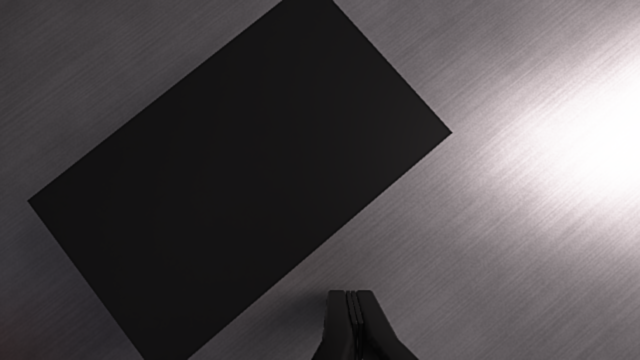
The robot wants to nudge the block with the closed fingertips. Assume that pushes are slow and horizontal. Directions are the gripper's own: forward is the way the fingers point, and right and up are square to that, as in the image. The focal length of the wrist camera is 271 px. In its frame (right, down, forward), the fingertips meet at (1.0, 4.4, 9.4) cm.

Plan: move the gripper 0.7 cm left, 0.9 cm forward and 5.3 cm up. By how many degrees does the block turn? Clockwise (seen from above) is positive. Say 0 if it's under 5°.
-28
